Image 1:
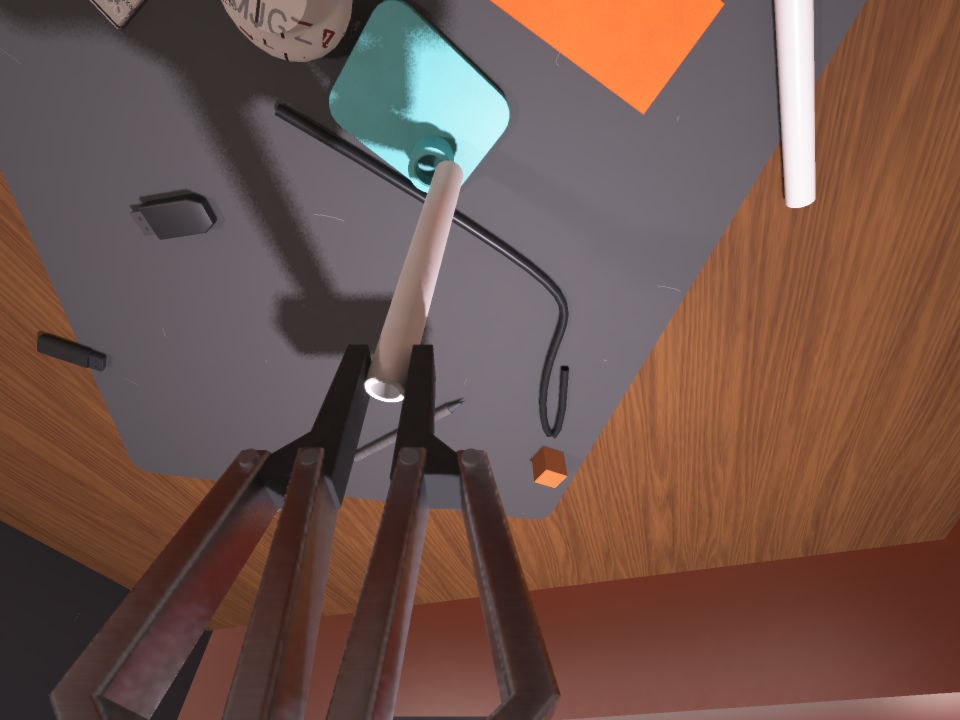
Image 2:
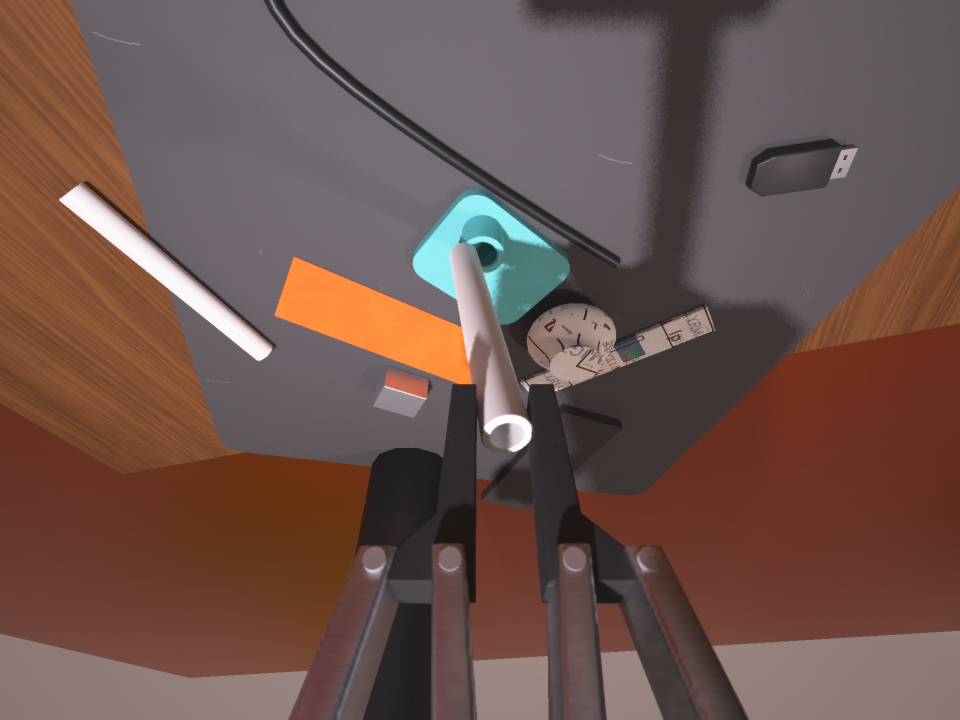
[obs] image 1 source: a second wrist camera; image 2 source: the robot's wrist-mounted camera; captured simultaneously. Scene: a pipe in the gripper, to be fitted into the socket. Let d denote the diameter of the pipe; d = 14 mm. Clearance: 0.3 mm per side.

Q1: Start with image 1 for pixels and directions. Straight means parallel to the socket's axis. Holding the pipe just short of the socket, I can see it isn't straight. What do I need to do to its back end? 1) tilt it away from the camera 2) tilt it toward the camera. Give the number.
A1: 2

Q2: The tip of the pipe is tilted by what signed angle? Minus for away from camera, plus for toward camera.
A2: +13°

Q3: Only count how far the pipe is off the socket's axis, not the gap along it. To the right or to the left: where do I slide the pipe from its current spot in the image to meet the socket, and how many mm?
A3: To the left, 9.3 mm

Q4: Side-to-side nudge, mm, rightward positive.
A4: -9.3 mm

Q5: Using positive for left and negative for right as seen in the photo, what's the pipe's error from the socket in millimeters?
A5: -9.3 mm

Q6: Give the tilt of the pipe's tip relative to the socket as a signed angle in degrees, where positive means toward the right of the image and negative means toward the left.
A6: +4°

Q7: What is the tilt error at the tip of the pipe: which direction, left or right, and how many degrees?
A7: Right, 4°

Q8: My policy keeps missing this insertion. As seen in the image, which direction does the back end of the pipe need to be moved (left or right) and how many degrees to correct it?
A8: Right, 4 degrees
